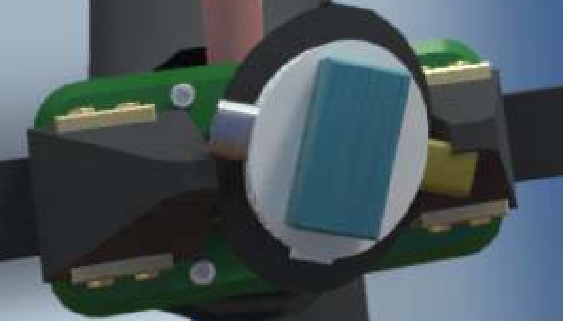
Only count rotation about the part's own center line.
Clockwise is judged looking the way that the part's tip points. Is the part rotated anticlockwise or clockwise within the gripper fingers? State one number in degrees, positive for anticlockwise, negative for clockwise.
18.2
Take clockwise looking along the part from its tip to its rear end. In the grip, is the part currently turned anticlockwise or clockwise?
Clockwise
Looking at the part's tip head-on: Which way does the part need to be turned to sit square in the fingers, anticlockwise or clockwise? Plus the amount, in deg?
18.2° anticlockwise
